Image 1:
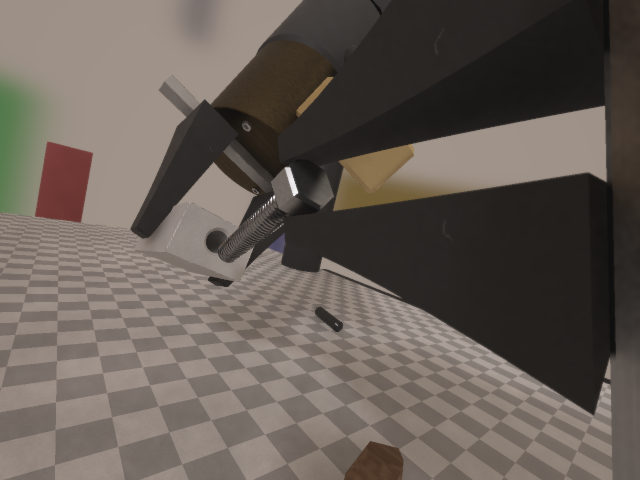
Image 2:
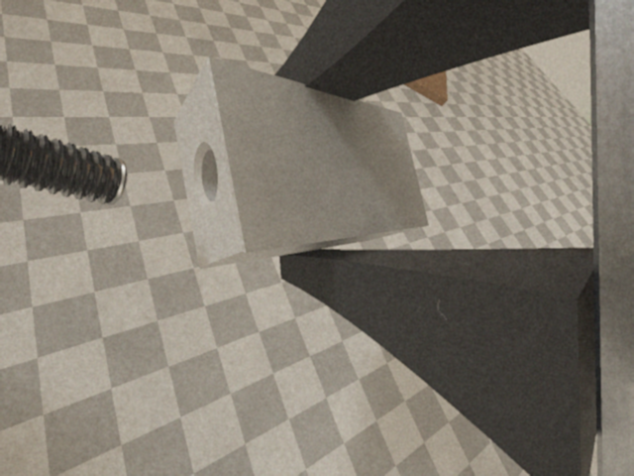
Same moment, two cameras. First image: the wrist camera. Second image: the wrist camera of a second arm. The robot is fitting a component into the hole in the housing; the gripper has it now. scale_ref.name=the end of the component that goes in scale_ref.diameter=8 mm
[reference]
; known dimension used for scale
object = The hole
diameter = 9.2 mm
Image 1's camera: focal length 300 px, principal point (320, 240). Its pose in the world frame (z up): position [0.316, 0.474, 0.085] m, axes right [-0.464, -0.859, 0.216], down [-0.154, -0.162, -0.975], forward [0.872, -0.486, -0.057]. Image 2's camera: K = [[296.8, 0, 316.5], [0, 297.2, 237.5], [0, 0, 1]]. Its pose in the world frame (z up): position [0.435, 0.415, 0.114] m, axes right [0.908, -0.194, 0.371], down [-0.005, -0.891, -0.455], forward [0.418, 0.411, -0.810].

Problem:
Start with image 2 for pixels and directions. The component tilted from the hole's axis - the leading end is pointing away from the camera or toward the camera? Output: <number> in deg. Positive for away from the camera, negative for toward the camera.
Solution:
+13

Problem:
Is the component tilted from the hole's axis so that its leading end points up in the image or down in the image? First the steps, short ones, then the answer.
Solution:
Leading end at (116, 182)
10 mm back along its center line: (33, 161)
If it were straight, that would be at (31, 181)
The difference has a component of 20.3 px up in the image
At about 7.57 px/mm, that's 20.3 / 7.57 = 2.7 mm
Its rear end leans asin(2.7 / 10) = 16° that way, so its leading end points down in the image
Final answer: down

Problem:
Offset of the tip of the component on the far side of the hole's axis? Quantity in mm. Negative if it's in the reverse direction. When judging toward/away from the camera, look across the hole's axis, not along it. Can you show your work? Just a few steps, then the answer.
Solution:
Image 2: leading end at (116, 182), hole at (204, 175)
Image 1: leading end at (227, 253), hole at (218, 241)
Let g be the gap along the axis, d the offset away from image 2's camera, and s the offset downward in image 2
s ≈ 1.5 mm
In image 2 it looks 13.3 mm out along the axis: 0.94 g + 0.35 d = 13.3
In image 1 it looks 3.1 mm out along the axis: 0.39 g - 0.66 d + 0.64 s = 3.1
Solving: g = 12.6 mm, d = 4.2 mm
Final answer: +4.2
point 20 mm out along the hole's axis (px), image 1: (242, 241)
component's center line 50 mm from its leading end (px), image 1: (305, 186)
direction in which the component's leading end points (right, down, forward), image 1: [-0.60, 0.35, 0.72]
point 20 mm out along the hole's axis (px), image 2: (55, 170)
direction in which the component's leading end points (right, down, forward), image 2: [0.56, 0.13, 0.82]
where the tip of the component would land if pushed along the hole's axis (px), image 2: (196, 183)
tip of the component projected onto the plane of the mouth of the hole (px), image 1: (213, 252)

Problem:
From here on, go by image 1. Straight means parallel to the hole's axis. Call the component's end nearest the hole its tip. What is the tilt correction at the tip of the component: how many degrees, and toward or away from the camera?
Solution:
3° toward the camera

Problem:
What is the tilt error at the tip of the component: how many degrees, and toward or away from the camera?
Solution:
3° away from the camera
